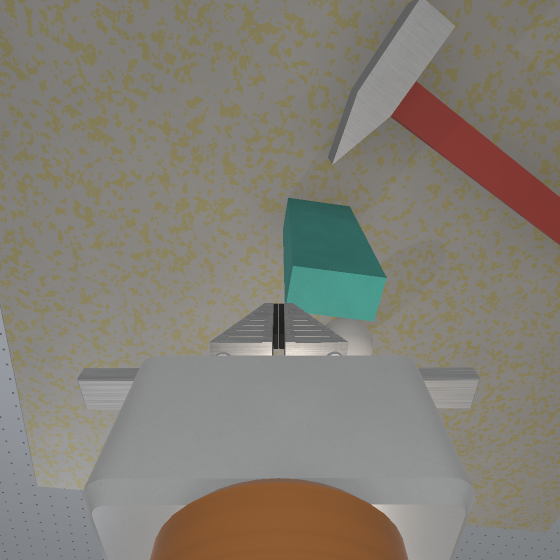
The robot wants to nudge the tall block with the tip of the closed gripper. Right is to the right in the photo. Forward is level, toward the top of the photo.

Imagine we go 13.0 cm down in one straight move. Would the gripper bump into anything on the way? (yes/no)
yes
